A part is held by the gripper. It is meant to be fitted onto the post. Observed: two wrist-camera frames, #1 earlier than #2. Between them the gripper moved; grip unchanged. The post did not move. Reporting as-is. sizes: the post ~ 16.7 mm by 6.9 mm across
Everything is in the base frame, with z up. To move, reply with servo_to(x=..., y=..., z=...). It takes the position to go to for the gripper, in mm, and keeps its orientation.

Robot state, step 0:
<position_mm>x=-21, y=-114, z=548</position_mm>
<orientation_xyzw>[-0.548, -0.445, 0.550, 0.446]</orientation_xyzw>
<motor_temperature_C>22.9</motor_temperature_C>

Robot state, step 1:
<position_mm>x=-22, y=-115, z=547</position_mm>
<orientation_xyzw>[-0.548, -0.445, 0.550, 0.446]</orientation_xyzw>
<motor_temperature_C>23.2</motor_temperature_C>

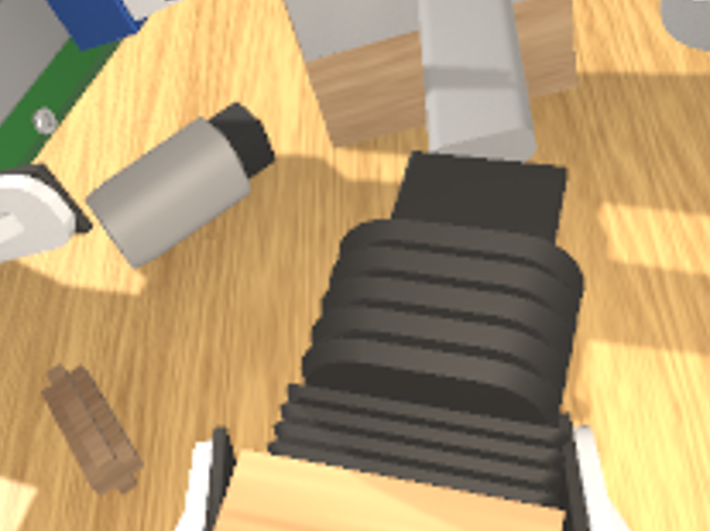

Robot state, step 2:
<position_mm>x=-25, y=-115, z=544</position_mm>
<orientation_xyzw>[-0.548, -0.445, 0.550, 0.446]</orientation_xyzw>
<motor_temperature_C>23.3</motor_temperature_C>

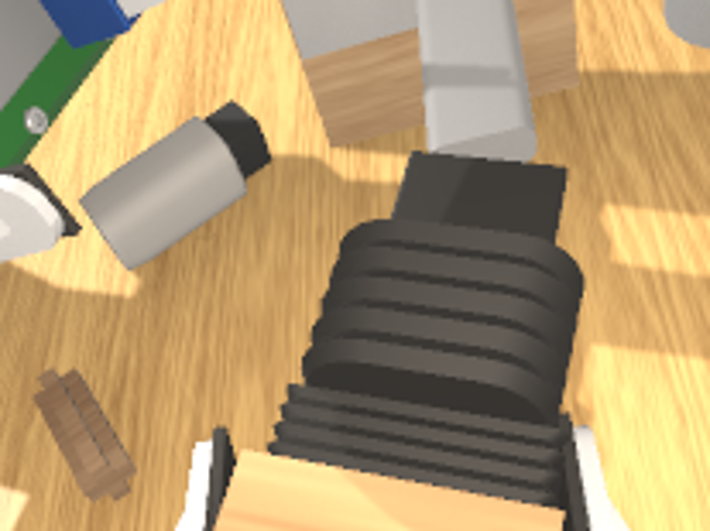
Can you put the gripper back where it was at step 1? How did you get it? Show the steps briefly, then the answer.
Now at x=-25, y=-115, z=544
Move by x=3, y=0, z=3
x: -25 + 3 = -22
y: -115 + 0 = -115
z: 544 + 3 = 547
So: servo_to(x=-22, y=-115, z=547)

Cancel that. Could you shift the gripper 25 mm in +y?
servo_to(x=-25, y=-90, z=544)
